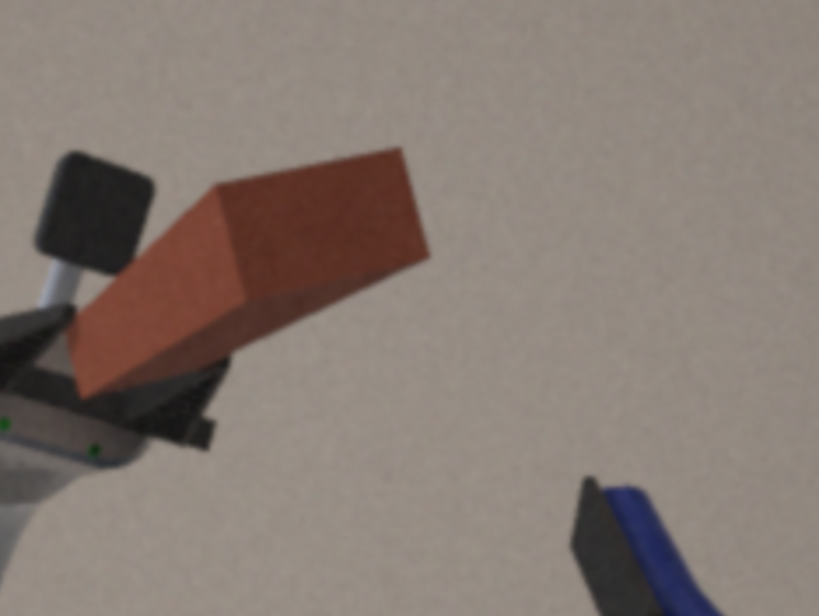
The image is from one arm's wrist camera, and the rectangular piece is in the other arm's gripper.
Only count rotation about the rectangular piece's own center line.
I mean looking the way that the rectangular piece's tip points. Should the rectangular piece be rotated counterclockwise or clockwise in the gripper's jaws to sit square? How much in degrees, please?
Counterclockwise, 30 degrees
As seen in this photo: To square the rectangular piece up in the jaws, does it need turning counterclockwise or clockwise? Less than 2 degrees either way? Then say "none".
Clockwise
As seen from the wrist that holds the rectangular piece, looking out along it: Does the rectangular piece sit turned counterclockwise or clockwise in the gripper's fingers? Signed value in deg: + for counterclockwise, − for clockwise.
-30
